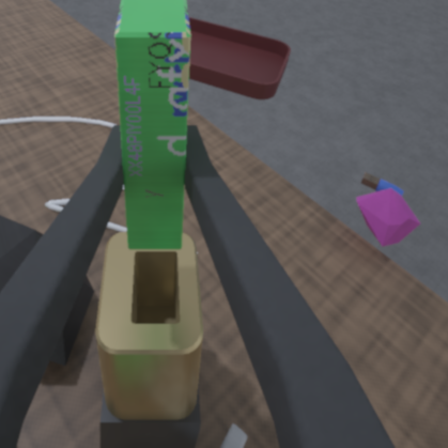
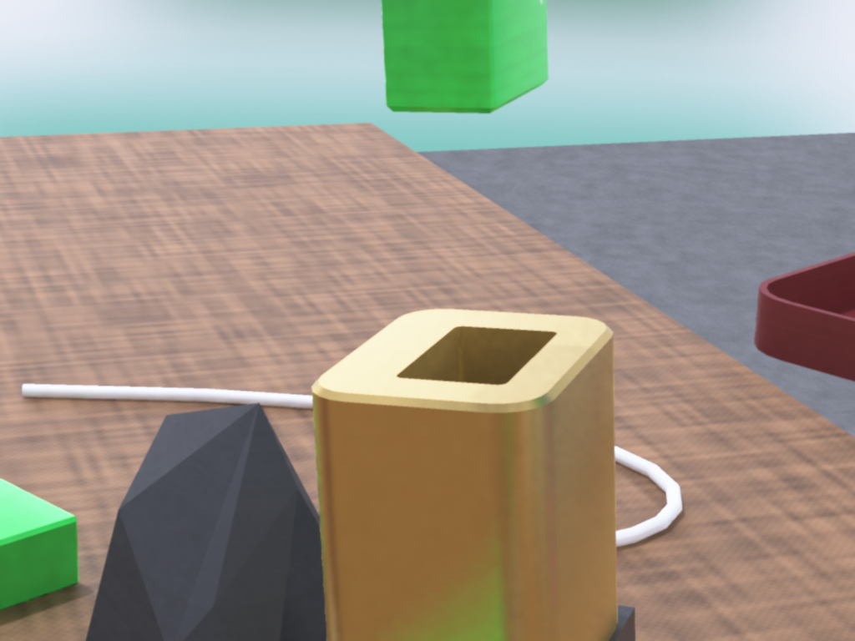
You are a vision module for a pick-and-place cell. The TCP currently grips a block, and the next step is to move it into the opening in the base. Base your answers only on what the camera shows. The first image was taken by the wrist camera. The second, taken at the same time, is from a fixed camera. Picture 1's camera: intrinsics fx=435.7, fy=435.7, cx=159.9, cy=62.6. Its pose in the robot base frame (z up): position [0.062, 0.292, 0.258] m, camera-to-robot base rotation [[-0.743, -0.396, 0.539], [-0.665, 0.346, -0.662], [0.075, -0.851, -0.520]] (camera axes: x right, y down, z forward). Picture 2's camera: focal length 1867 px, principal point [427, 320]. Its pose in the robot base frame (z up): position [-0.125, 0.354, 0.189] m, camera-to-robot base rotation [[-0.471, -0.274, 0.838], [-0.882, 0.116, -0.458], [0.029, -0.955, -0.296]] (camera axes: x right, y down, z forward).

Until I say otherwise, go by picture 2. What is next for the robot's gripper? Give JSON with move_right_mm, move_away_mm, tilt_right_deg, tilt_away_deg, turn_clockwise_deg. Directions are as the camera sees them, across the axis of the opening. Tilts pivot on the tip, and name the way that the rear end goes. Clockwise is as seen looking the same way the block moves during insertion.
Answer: {"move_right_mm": 0.0, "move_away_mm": 0.1, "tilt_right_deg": 0, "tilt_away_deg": 0, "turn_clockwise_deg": 0}
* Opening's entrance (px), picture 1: [155, 284]
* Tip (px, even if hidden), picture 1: [155, 214]
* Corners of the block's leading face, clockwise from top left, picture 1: [135, 184], [176, 184], [178, 248], [130, 248]
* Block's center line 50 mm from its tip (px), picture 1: [154, 95]
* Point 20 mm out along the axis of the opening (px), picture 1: [155, 252]
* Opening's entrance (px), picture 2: [479, 353]
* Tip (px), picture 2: [470, 97]
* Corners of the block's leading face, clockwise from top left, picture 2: [392, 111], [452, 83], [542, 84], [489, 113]
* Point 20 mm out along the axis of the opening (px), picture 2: [475, 232]
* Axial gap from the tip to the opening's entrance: 41 mm
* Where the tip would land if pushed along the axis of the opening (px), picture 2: [479, 354]
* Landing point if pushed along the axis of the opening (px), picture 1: [155, 284]
